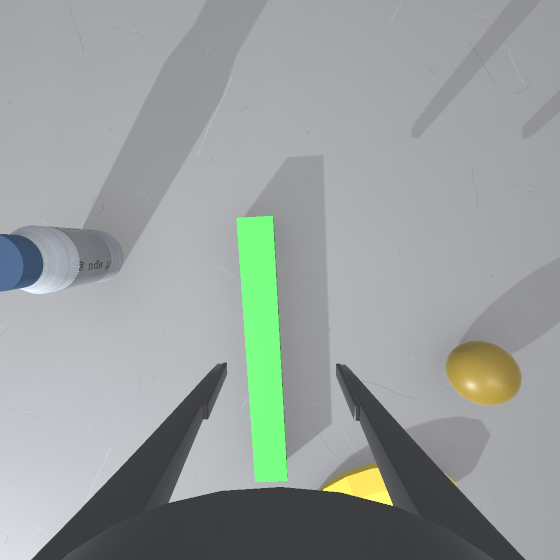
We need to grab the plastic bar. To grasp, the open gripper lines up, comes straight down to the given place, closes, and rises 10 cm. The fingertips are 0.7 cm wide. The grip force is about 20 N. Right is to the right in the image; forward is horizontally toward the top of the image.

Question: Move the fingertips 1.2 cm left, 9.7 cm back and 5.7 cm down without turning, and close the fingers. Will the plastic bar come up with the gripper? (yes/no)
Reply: yes
